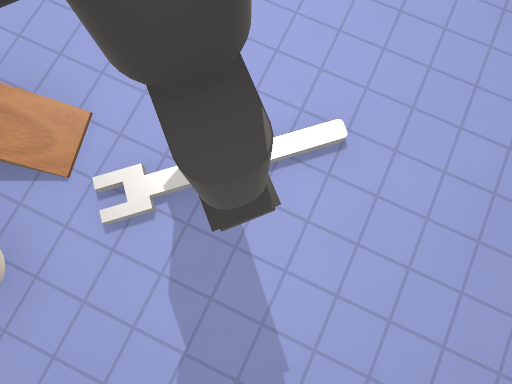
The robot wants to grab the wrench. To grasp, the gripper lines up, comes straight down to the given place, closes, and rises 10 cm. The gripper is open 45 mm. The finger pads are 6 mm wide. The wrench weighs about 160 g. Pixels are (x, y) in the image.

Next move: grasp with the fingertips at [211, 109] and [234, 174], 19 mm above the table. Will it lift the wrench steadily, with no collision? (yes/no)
no

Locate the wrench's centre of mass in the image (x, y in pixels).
[213, 167]
